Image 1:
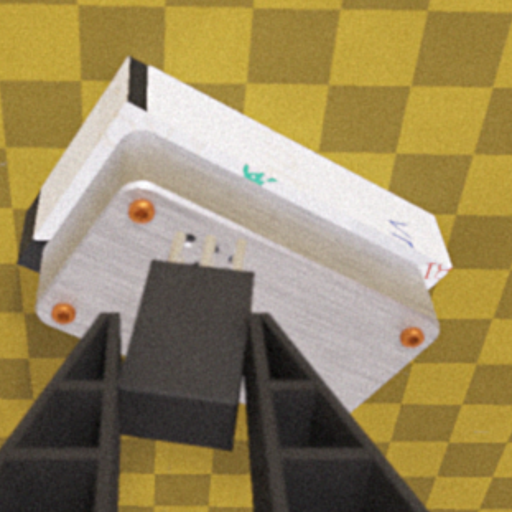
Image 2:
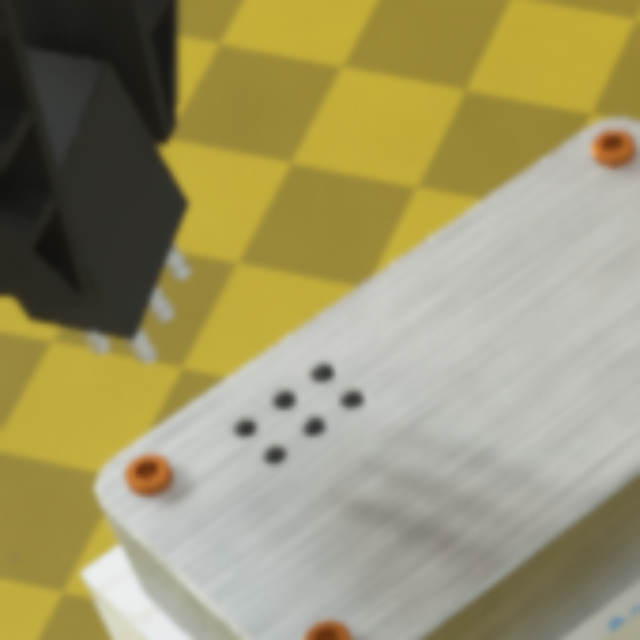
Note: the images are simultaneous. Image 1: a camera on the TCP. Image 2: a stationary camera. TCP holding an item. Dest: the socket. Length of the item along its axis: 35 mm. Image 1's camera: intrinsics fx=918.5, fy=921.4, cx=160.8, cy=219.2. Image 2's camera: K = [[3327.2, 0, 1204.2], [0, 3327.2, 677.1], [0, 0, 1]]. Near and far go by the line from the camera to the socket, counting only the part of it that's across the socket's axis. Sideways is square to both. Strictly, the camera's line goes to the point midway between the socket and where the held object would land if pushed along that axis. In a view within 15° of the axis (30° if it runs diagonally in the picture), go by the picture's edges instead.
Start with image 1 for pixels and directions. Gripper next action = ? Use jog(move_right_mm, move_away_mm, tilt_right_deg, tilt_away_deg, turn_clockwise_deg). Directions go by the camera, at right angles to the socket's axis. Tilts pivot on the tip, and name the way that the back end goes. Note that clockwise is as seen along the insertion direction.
jog(-1.0, 14.1, 10, 0, 31)
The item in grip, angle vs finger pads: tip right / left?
right
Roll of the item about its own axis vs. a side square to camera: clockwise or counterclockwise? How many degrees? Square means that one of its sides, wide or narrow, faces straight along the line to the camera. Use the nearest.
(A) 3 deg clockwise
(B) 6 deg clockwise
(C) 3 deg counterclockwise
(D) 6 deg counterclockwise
D
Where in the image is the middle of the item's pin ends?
(209, 250)
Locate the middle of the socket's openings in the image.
(204, 259)
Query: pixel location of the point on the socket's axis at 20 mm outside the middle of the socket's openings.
(208, 338)
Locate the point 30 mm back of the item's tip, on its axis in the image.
(181, 392)
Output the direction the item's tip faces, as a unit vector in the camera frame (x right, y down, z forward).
[0.17, -0.64, 0.74]
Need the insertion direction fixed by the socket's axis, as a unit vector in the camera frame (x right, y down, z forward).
[0.00, -0.64, 0.77]
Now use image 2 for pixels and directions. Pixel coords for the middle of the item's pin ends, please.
(140, 308)
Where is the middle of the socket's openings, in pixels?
(299, 412)
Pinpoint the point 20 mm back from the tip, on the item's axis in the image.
(74, 206)
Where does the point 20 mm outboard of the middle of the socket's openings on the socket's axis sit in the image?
(254, 290)
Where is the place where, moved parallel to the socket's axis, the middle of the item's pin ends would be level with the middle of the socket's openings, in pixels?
(174, 389)
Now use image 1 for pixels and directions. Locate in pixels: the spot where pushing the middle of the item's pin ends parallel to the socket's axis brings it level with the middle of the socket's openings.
(206, 200)
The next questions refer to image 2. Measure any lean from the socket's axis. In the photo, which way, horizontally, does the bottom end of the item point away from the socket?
Right
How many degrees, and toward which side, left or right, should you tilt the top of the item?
5 degrees, right
